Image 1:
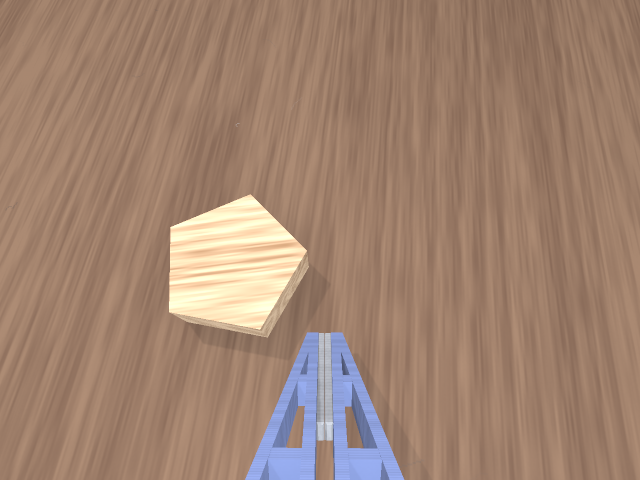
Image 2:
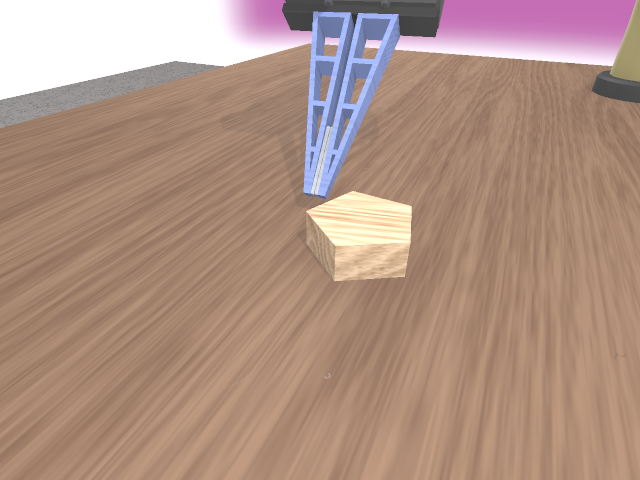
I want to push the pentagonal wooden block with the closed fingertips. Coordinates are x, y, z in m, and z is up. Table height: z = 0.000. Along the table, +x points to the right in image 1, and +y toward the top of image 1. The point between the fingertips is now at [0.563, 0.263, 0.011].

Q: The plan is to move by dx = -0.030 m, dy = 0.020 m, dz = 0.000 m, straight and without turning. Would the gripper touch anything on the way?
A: Yes

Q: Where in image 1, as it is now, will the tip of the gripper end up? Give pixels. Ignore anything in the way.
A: [247, 287]

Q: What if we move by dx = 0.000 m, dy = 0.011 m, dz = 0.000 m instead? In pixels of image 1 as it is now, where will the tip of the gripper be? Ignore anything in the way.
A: [324, 309]
